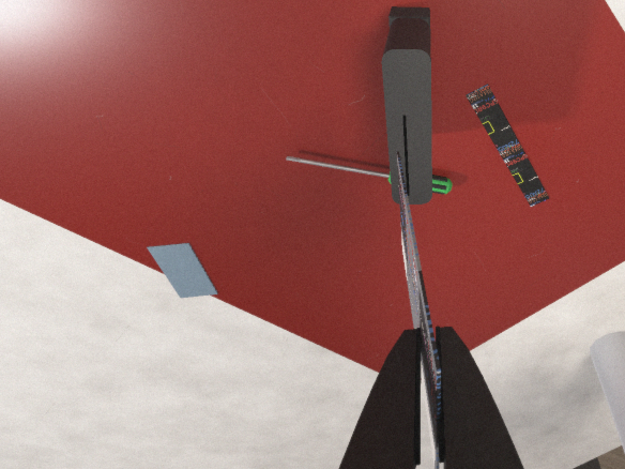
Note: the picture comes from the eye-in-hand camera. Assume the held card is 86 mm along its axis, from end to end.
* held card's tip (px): (400,204)
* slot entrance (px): (406,158)
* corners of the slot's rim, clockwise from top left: (402,116), (405,116), (409,194), (406,194)
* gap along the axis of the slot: 53.5 mm
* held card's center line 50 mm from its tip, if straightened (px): (393,309)
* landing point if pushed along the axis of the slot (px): (405,138)
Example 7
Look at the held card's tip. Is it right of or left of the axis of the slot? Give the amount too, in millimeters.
left, 1.1 mm
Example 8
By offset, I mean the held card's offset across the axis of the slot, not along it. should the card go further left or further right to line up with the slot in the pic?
further right
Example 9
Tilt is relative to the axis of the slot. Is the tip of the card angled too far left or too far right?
Too far left
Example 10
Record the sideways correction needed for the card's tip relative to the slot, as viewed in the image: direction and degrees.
Right, 9°
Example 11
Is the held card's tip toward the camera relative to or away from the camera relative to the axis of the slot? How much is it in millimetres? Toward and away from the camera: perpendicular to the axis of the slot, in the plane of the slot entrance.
toward, 13.1 mm
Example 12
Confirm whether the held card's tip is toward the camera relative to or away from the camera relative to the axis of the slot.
toward
